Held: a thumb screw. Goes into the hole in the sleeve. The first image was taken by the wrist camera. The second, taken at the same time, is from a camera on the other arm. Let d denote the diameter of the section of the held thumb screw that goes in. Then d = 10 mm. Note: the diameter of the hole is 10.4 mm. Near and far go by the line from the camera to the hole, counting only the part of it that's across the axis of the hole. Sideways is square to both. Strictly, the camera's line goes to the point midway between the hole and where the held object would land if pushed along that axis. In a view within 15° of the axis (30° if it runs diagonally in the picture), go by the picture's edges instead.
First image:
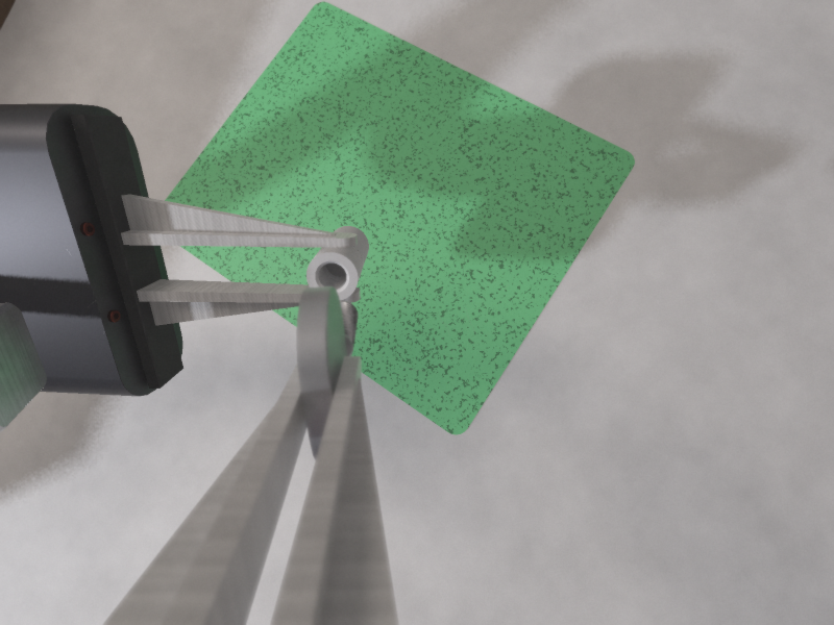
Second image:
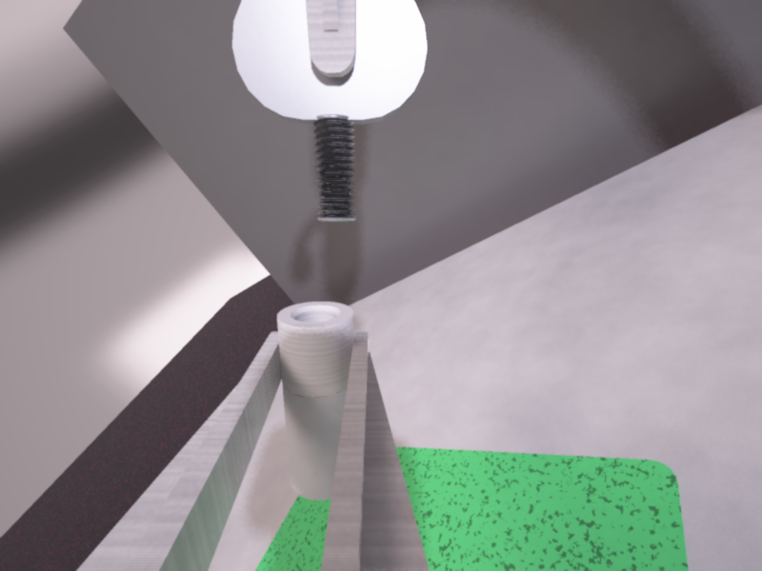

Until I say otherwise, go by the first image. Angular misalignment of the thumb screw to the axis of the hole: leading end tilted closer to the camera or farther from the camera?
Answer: Farther
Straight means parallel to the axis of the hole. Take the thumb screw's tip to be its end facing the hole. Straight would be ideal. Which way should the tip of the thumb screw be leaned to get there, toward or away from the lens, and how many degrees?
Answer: Toward the lens, 2°
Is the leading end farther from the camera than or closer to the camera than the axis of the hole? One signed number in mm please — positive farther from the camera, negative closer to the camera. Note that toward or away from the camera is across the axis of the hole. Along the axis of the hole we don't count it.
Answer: 1.7
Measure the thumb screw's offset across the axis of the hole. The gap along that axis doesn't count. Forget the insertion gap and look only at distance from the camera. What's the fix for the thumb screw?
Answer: Move it toward the camera.
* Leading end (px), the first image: (343, 314)
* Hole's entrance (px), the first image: (332, 277)
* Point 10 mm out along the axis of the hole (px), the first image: (327, 286)
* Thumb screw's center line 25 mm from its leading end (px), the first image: (334, 350)
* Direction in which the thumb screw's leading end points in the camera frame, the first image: [-0.07, -0.38, 0.92]
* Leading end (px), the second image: (336, 220)
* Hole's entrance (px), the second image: (315, 313)
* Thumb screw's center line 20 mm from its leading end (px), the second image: (334, 135)
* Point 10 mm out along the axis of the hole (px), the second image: (313, 274)
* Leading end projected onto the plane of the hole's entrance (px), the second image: (339, 304)
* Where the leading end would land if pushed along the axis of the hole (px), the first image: (351, 290)
